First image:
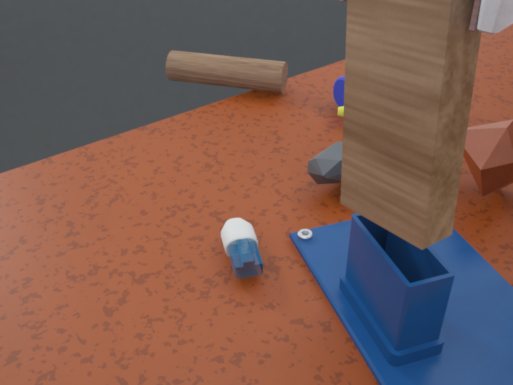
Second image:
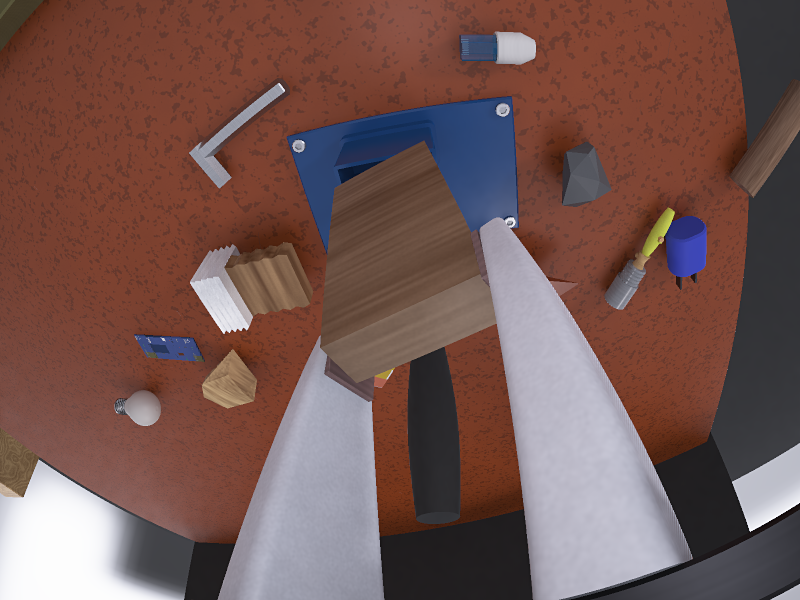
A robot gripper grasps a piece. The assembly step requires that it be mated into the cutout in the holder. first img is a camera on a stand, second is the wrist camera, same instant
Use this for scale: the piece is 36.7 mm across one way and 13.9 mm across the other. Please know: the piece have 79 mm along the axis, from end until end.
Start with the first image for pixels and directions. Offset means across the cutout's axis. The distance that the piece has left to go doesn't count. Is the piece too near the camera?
Yes
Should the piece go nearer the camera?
No
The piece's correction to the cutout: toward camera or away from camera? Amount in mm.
Away from camera, 1.2 mm.
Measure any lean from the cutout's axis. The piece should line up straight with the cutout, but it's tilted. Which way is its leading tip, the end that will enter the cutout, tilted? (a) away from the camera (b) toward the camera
b
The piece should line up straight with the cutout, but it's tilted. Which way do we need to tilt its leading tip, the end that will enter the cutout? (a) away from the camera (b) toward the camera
a
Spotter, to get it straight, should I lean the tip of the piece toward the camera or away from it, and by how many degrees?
Away from the camera, 5°
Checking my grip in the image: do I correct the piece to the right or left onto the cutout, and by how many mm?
Right, 3.5 mm
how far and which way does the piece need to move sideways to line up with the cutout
3.5 mm right
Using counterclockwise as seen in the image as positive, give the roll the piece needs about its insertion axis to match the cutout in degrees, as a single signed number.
-16
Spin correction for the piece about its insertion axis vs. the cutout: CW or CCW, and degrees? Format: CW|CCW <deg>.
CW 16
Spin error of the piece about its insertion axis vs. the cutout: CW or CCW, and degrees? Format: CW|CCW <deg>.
CCW 16
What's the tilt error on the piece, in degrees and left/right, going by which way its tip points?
3° right
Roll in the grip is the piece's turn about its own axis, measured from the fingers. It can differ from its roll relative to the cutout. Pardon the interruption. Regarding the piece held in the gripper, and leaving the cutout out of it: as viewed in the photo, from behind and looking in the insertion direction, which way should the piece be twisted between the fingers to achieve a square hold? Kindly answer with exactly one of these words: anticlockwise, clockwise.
anticlockwise
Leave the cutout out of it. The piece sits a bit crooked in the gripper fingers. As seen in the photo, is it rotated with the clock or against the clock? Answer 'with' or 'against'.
with
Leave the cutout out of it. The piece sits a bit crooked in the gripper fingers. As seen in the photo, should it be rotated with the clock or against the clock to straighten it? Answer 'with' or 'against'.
against
